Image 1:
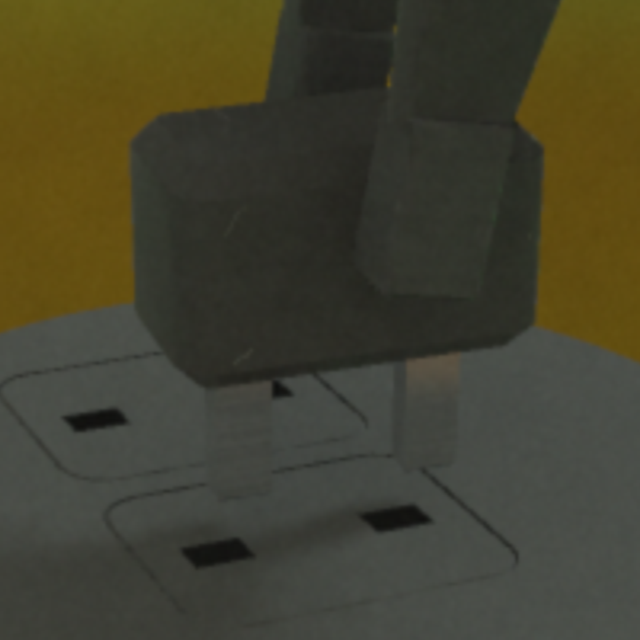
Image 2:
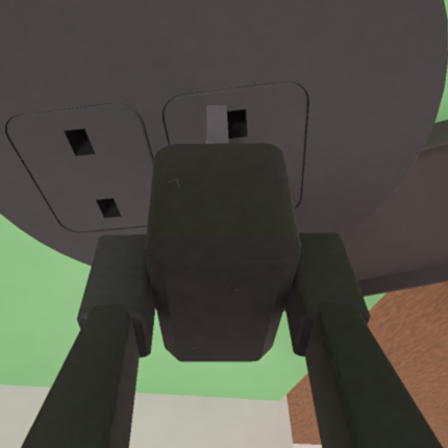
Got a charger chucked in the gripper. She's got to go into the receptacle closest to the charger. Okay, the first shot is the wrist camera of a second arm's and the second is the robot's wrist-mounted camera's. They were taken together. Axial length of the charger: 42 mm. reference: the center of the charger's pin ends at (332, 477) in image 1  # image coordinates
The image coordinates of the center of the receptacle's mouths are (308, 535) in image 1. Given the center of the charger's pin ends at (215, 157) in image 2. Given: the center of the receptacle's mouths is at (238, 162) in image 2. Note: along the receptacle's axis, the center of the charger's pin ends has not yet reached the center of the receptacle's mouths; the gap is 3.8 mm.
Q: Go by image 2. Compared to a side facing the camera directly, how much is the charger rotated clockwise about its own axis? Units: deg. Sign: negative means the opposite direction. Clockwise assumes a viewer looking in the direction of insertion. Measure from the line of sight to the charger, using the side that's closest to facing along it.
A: 2
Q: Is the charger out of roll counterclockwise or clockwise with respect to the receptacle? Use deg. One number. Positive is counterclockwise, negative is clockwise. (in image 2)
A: -7
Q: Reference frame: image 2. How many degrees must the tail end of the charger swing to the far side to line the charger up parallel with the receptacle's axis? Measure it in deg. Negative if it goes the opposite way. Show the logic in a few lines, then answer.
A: If it were straight, the charger would be seen about 39° from end-on
It's seen about 41° from end-on
Its tail end leans 41 - 39 = 2° to the far side, so its leading end points to the near side
=> -2
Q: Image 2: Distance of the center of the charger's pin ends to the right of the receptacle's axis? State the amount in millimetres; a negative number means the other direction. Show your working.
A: Leading end at (215, 157), receptacle at (238, 162)
Gap along the axis ≈ 3.8 mm
Pushed straight in, it lands at (215, 147)
Its miss has a component of 22.6 px left
Scale that way ≈ 4.17 px/mm
Offset = 22.6 / 4.17 = 5.4 mm
=> -5.4
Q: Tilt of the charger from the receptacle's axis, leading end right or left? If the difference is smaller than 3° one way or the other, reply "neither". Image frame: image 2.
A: neither
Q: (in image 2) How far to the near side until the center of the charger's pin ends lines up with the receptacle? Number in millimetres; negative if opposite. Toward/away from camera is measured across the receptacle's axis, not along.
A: -5.3
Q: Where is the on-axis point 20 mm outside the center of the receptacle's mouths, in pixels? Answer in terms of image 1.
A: (315, 370)
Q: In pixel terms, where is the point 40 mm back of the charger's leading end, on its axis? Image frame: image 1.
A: (335, 137)
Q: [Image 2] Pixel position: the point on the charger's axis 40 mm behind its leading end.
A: (220, 313)
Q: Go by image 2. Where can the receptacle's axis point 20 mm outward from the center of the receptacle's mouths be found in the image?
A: (244, 223)
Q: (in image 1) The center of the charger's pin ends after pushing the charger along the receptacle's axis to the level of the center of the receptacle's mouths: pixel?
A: (330, 506)
